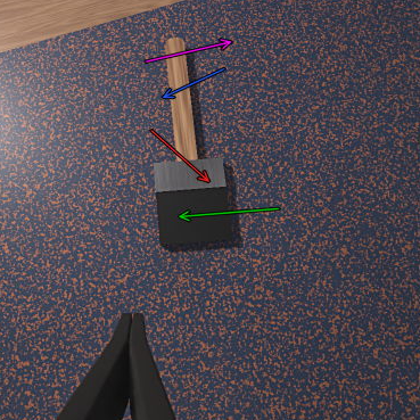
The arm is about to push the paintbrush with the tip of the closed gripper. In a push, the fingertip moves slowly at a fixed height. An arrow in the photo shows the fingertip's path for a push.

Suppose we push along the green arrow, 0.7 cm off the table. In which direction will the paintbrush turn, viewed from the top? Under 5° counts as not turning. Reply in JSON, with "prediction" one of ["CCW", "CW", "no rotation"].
{"prediction": "CW"}
